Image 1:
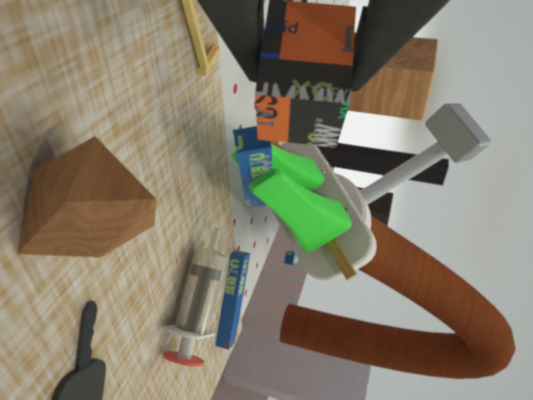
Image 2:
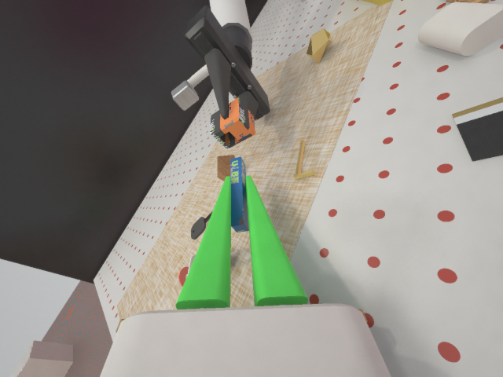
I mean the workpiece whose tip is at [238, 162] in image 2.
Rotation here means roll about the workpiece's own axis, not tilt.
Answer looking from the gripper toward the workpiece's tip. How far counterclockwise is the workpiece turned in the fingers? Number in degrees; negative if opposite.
17.8
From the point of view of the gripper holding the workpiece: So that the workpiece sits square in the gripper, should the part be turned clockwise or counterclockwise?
clockwise
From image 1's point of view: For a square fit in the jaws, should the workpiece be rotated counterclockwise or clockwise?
counterclockwise
